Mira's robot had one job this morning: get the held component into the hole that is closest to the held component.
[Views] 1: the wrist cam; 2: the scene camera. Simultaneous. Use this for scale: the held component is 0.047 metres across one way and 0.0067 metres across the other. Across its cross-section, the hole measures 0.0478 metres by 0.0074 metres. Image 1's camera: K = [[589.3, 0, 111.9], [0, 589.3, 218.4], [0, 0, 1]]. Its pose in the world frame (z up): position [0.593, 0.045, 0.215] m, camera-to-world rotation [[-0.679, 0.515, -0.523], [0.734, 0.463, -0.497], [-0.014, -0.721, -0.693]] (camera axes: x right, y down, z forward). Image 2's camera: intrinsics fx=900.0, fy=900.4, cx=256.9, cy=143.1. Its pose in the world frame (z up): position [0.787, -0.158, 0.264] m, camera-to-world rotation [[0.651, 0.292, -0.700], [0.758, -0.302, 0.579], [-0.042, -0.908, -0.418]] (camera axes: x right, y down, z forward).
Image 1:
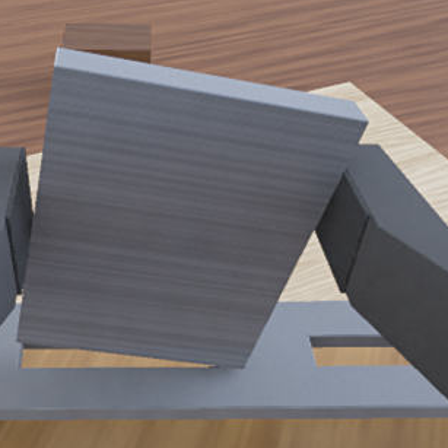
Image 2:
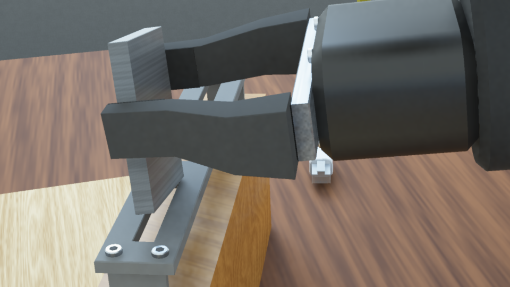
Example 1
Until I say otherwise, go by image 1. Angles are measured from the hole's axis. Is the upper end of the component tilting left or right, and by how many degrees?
Right, 11 degrees
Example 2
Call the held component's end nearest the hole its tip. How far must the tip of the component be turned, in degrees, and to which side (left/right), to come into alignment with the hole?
11 degrees, right
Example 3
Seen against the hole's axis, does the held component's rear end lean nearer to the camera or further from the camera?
Further
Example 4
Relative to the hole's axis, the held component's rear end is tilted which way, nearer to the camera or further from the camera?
Further
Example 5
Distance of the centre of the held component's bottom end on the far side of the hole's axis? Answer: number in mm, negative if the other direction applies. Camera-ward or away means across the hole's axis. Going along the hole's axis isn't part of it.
-2
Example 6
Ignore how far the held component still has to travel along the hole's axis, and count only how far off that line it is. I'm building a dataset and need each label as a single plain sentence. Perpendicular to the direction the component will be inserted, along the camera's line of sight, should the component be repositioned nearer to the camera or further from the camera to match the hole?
It should be repositioned further from the camera.
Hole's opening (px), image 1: x=130, y=351
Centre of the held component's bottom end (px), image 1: x=131, y=343
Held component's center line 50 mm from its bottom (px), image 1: x=197, y=135
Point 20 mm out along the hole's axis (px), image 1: x=130, y=292
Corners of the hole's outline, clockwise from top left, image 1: x=21, y=337, x=238, y=336, x=243, y=365, x=17, y=367
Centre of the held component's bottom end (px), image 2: x=161, y=194
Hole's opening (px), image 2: x=158, y=207
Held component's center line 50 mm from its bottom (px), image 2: x=140, y=58
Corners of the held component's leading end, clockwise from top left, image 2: x=167, y=178, x=184, y=176, x=154, y=213, x=135, y=215
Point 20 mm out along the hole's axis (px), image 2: x=153, y=158
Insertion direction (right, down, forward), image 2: [0.04, 0.91, 0.42]
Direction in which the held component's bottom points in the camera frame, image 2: [0.13, 0.97, 0.21]
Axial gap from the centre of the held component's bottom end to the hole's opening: 5 mm
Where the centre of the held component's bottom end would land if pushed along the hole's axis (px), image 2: x=162, y=207
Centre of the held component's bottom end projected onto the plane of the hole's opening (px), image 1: x=131, y=357
